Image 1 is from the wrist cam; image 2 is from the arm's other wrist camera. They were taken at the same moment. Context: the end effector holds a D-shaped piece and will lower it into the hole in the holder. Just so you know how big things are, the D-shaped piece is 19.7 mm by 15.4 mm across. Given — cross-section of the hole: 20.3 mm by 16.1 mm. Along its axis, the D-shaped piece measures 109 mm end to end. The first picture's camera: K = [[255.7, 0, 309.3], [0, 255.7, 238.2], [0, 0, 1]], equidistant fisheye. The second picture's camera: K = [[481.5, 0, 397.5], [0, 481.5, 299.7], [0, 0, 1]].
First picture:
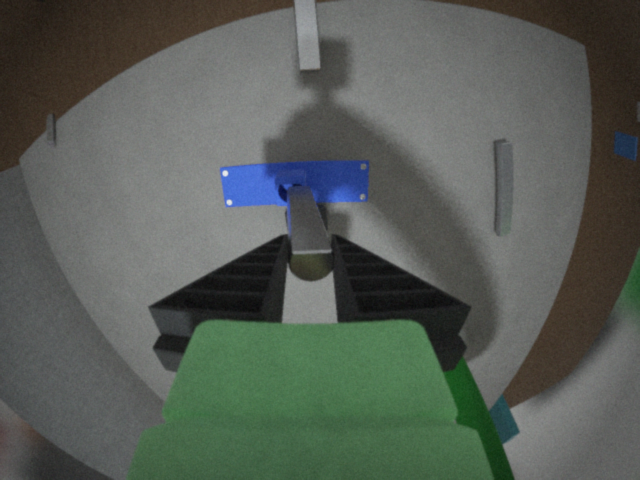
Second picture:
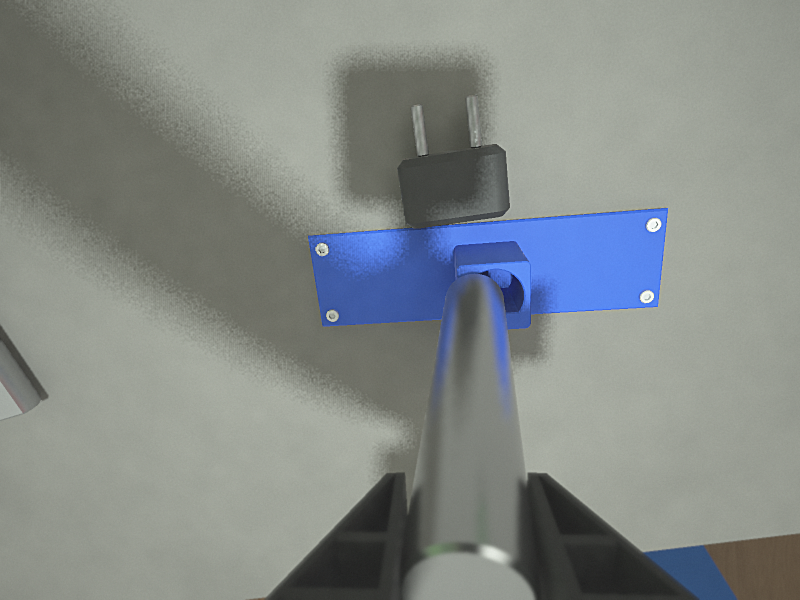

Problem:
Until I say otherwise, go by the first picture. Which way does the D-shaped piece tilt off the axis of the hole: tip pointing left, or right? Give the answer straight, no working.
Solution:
Left
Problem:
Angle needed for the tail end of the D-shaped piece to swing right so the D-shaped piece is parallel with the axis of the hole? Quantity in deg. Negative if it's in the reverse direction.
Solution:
-4.7
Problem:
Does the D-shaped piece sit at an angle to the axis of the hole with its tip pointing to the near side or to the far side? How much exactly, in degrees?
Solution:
Far side, 1.9°
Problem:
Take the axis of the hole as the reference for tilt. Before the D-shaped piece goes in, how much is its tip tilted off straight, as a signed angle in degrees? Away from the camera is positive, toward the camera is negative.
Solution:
+1.9°
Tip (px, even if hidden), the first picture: (299, 192)
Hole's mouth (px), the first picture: (290, 191)
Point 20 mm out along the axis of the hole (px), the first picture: (288, 198)
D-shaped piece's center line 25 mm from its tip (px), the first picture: (300, 201)
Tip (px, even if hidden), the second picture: (474, 300)
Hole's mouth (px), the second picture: (494, 297)
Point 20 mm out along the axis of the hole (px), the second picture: (502, 321)
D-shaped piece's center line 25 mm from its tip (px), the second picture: (473, 331)
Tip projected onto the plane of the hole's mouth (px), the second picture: (473, 297)
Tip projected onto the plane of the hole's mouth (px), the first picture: (299, 191)
